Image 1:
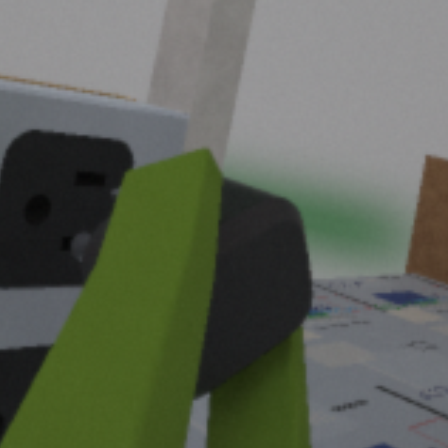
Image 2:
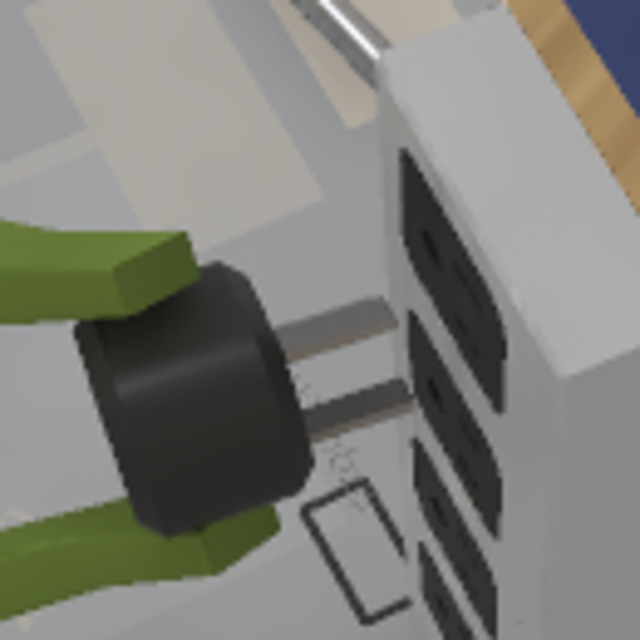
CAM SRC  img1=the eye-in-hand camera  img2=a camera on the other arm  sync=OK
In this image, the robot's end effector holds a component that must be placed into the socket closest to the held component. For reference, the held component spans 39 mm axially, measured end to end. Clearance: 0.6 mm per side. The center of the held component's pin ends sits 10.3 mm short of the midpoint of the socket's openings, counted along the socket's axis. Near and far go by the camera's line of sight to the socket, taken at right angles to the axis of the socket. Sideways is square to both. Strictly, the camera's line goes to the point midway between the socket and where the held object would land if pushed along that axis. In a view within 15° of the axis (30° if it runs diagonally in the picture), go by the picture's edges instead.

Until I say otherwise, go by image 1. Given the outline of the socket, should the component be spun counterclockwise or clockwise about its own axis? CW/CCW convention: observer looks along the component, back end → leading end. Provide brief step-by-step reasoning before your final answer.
Across its leading end, its midline runs from [69, 250] to [142, 212]
Matched to the socket, that would run from [69, 228] to [142, 232]
So it's rolled about 28° counterclockwise
So: clockwise
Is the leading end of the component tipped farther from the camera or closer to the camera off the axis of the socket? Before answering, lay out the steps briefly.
Leading end at [107, 230]
30 mm back along its center line: [212, 283]
If it were straight, that would be at [227, 280]
The difference has a component of 11.6 px closer to the camera
At about 3.99 px/mm, that's 11.6 / 3.99 = 2.9 mm
Its back end leans asin(2.9 / 30) = 6° that way, so its leading end points farther from the camera
So: farther
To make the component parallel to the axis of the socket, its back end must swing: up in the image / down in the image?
up
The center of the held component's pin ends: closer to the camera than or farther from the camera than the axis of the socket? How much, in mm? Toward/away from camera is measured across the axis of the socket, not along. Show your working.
Image 1: leading end at [107, 230], socket at [62, 210]
Image 2: leading end at [390, 333], socket at [451, 283]
Let g be the gap along the axis, d the offset away from image 1's camera, and s the offset downward in image 1
s ≈ 0.3 mm
In image 1 it looks 8.9 mm out along the axis: 0.65 g + 0.76 d = 8.9
In image 2 it looks 9.9 mm out along the axis: 0.97 g - 0.05 d + 0.22 s = 9.9
Solving: g = 10.3 mm, d = 2.9 mm
So: farther, 2.9 mm
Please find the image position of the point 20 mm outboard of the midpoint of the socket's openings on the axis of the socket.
[132, 239]
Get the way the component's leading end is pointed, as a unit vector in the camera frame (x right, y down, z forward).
[-0.63, -0.08, 0.77]
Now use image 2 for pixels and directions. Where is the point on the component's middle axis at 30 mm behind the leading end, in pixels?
[169, 405]
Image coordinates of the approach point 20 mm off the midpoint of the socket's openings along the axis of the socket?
[312, 341]
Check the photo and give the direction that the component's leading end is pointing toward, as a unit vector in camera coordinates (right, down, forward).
[0.93, -0.32, 0.17]
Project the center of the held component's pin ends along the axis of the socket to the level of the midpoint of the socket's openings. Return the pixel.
[460, 304]
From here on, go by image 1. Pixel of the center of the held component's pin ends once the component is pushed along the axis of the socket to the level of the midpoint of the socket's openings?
[73, 216]
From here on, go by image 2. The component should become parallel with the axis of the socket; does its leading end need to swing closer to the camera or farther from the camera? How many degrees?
farther, 4 deg
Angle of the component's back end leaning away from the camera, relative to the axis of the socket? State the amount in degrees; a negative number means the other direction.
4
